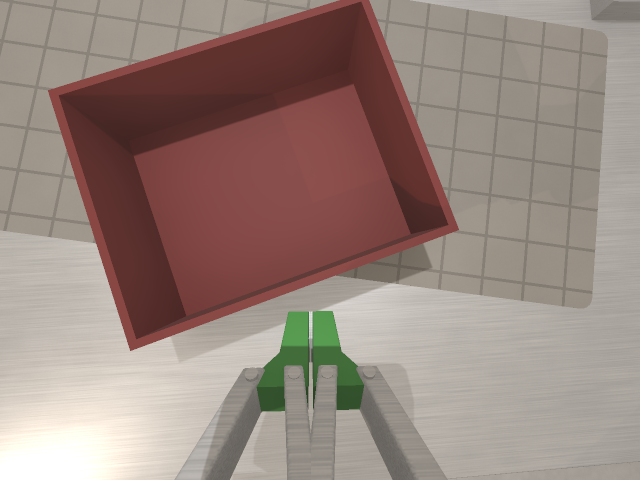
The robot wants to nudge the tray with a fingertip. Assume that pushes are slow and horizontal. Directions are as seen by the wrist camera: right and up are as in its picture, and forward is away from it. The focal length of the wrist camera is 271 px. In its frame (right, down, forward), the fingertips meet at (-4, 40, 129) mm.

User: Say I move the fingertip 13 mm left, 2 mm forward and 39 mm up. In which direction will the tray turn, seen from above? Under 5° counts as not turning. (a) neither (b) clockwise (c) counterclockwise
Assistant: a

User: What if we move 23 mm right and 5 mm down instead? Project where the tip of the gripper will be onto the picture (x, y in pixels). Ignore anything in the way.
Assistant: (359, 334)
